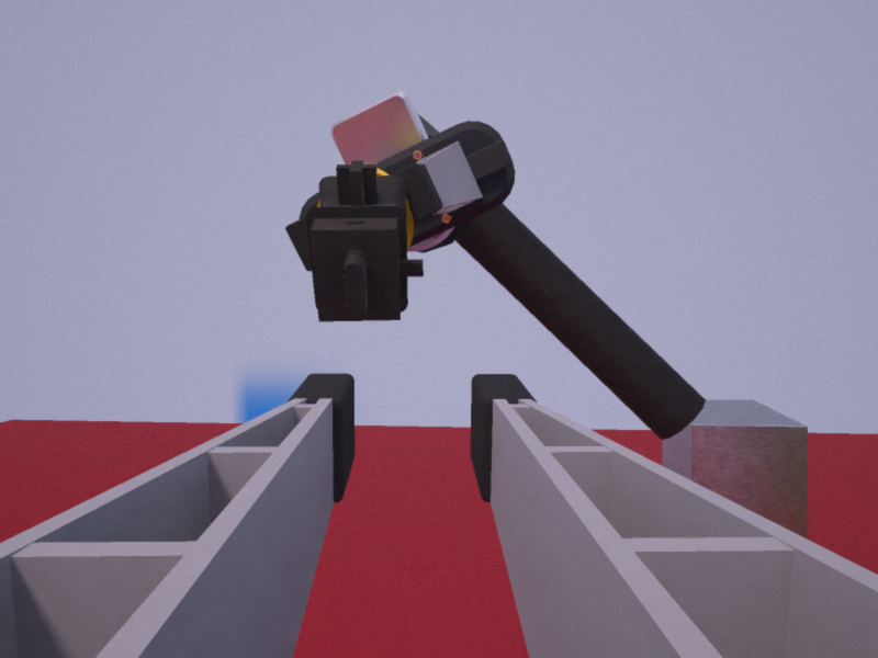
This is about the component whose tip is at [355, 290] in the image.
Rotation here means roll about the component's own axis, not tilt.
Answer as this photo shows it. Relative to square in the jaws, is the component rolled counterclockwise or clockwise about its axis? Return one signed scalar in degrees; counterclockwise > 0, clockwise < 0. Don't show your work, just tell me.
-25

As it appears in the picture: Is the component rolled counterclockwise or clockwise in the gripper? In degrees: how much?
Clockwise, 25°

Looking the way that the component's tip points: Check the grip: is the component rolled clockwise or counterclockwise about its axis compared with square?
Counterclockwise

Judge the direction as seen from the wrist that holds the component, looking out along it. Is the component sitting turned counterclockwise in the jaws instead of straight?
Yes
